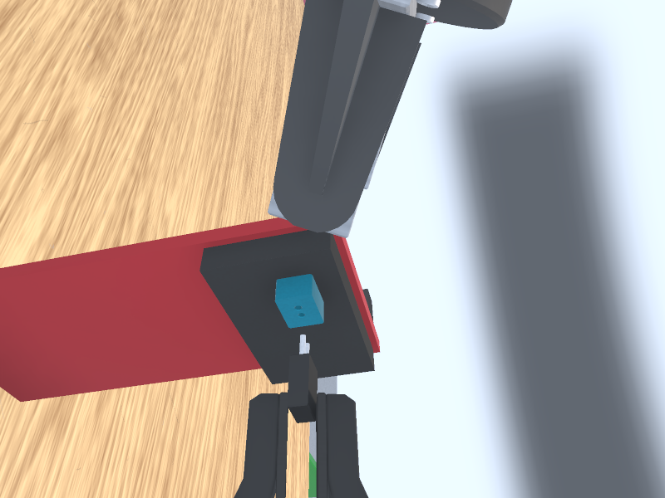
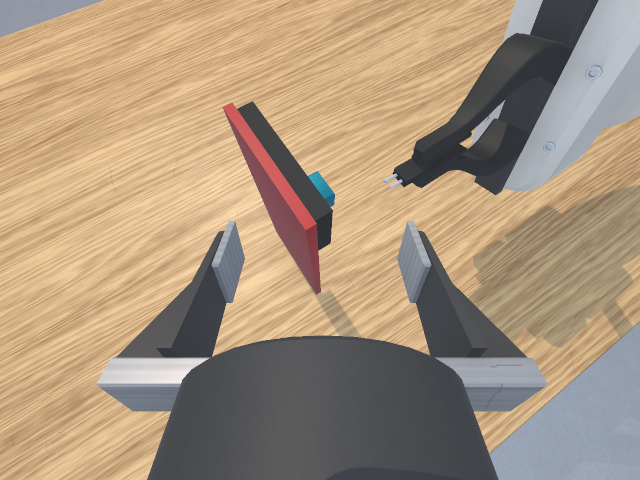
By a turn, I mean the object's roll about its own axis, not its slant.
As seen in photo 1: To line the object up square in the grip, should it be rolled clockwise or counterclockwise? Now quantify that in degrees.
Clockwise, 15.5 degrees

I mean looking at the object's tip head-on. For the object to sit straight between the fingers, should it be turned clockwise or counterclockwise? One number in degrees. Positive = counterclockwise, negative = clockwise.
+15.5

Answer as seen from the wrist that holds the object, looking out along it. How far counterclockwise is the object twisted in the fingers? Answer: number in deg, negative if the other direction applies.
+15.5
